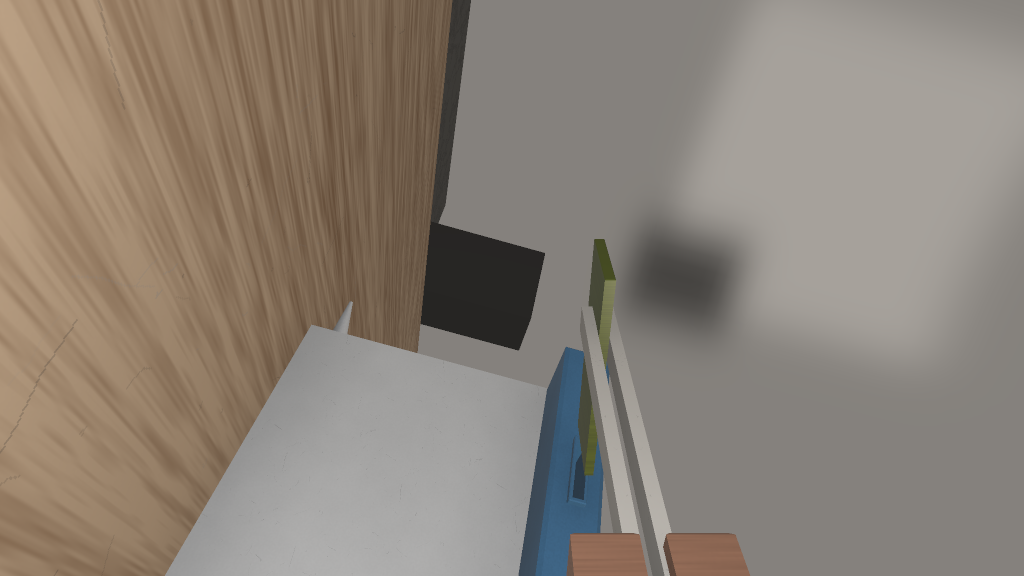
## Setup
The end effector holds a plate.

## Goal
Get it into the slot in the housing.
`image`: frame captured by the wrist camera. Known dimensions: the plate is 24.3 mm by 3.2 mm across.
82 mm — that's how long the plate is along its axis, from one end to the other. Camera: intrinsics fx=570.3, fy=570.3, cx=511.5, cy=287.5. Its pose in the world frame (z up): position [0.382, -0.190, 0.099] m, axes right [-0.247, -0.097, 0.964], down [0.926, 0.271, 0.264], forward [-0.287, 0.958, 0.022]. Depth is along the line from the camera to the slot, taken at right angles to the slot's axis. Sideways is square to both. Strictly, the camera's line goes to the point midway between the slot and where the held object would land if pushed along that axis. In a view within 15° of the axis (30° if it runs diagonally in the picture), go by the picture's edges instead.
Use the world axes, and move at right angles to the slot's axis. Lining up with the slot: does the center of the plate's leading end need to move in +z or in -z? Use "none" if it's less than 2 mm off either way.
+z
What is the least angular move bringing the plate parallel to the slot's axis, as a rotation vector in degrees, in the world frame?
[-12, 7, 10]
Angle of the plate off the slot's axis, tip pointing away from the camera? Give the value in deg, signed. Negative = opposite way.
-4
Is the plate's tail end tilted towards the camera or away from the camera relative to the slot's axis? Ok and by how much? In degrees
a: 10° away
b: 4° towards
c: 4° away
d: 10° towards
c
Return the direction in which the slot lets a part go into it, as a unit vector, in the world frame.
[0.49, 0.87, 0.00]
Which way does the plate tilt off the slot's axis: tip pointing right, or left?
Right
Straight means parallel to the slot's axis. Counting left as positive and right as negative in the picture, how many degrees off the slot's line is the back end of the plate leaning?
16°
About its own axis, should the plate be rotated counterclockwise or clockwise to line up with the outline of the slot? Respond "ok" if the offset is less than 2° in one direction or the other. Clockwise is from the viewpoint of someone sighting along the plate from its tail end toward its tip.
Clockwise
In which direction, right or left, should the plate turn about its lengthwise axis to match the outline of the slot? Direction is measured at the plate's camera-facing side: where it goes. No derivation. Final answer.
Left
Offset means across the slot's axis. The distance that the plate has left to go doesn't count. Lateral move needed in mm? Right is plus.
2.3 mm
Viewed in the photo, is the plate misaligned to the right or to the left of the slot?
Left
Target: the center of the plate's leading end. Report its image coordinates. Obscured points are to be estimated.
[585, 448]
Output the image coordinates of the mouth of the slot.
[580, 468]
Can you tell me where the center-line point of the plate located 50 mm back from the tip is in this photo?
[595, 343]
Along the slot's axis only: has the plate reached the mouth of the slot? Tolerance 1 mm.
No
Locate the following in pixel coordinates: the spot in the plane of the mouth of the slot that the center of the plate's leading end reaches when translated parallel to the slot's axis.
[574, 466]
